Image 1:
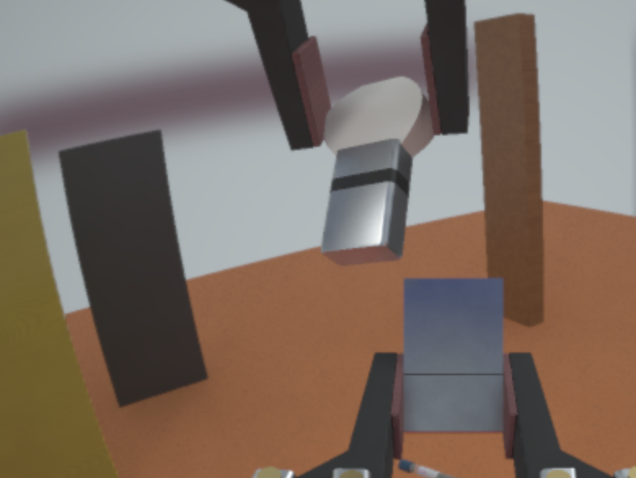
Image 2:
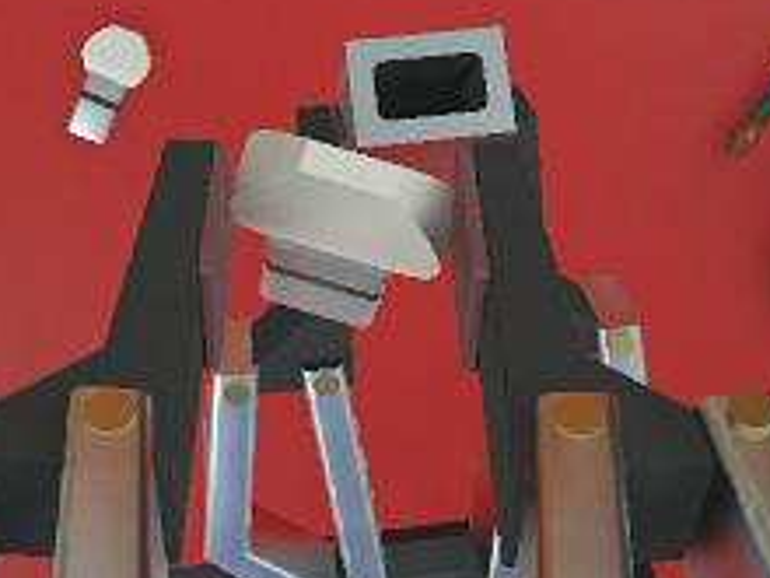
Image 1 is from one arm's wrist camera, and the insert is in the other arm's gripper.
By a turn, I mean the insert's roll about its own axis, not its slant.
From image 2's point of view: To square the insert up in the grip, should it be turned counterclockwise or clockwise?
counterclockwise
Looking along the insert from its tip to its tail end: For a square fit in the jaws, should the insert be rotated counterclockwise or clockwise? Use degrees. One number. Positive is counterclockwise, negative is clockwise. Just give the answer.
-16
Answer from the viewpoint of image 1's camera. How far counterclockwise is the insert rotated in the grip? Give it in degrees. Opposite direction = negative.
+16
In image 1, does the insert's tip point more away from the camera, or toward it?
toward
